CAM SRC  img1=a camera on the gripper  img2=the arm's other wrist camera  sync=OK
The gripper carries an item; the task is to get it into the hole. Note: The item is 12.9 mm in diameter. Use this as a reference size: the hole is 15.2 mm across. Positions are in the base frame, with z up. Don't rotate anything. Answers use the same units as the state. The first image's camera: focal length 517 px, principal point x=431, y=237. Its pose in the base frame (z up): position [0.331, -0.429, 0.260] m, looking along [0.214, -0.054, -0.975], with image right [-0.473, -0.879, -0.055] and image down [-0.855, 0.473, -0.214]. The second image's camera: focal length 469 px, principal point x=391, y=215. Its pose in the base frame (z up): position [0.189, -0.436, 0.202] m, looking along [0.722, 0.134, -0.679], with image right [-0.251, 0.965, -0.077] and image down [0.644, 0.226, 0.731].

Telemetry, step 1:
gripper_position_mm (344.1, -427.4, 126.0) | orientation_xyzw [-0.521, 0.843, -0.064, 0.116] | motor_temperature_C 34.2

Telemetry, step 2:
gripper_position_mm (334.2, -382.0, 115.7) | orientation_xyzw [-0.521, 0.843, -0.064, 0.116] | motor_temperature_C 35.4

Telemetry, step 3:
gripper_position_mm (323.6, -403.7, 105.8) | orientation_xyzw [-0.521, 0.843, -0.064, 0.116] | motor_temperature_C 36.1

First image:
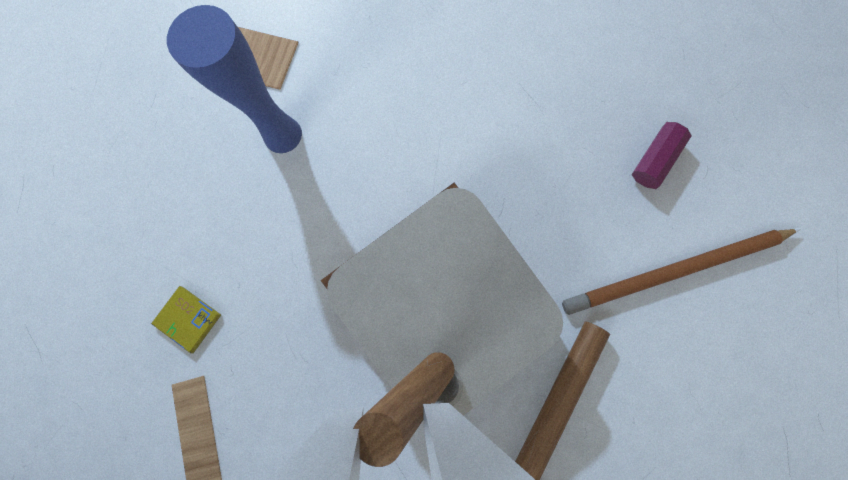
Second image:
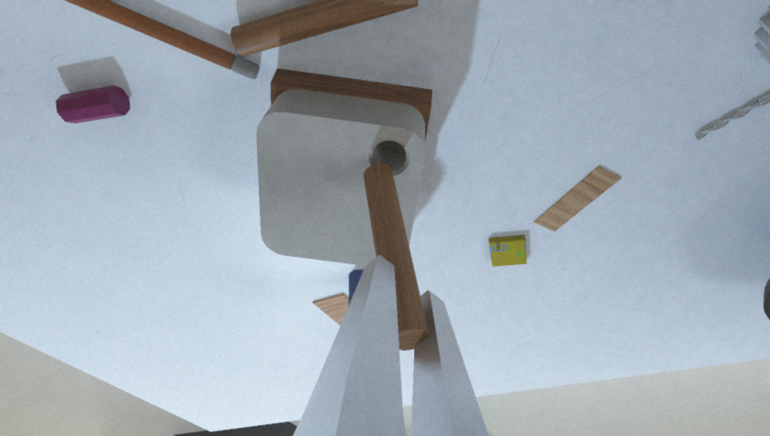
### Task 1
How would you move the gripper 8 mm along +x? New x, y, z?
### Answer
(331.6, -403.7, 105.8)
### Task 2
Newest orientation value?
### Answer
[-0.521, 0.843, -0.064, 0.116]
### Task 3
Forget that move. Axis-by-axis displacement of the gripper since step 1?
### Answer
(-20.5, 23.7, -20.2)
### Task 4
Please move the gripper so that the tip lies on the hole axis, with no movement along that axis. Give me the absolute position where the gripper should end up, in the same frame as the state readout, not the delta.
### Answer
(315.9, -400.9, 104.1)
